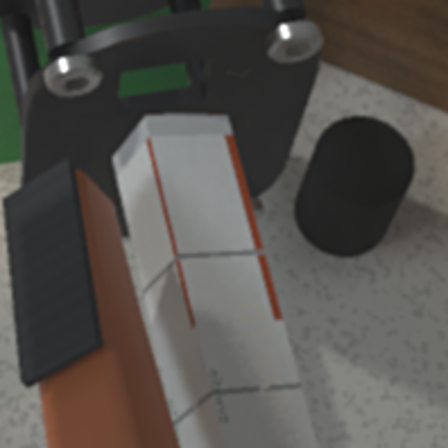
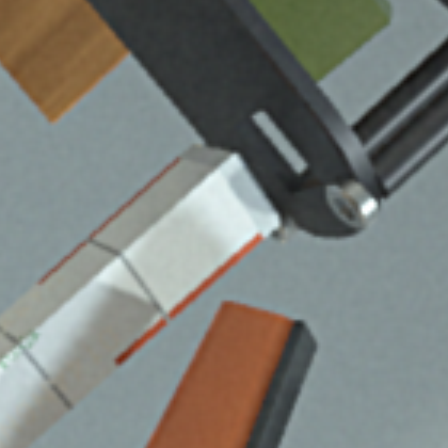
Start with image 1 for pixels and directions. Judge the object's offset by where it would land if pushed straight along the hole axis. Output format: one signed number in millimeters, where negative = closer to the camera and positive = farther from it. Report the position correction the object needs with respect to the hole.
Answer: -0.7
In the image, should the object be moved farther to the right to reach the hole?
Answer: Yes
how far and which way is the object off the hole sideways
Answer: 0.9 mm left
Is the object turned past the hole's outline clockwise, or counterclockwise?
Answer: clockwise
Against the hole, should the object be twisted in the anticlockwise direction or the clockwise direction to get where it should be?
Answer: anticlockwise
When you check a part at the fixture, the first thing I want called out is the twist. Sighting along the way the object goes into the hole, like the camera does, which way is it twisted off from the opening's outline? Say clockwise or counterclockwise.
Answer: clockwise
